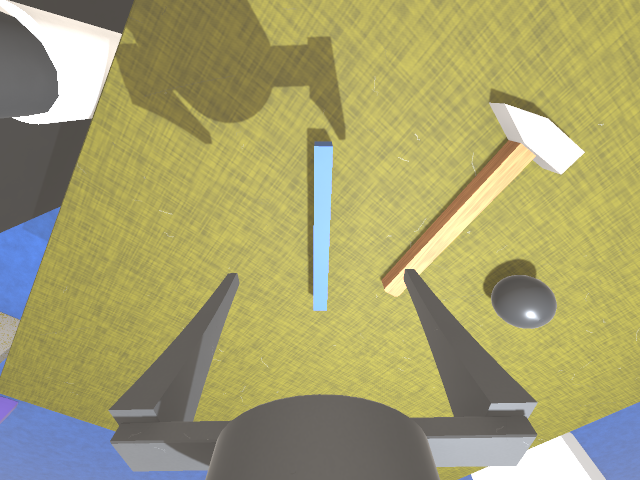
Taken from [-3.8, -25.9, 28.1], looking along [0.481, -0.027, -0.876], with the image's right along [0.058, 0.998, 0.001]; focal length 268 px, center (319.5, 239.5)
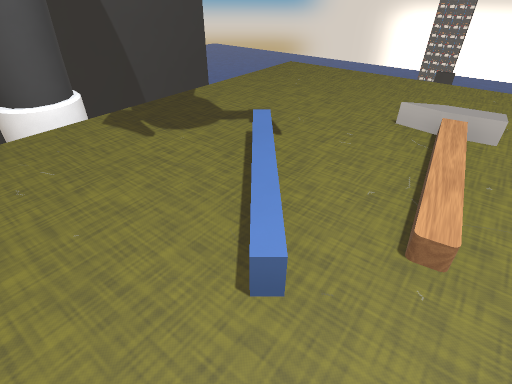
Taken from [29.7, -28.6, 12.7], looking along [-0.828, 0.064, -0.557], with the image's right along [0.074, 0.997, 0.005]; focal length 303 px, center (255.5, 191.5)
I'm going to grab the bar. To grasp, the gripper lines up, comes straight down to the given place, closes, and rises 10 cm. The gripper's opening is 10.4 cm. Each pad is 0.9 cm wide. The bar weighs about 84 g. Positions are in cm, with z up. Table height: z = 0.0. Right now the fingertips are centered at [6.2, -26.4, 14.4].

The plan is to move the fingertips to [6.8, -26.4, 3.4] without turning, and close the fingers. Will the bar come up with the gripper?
No

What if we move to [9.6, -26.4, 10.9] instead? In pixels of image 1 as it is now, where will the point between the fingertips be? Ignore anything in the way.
[323, 283]

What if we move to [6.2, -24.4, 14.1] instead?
[352, 270]
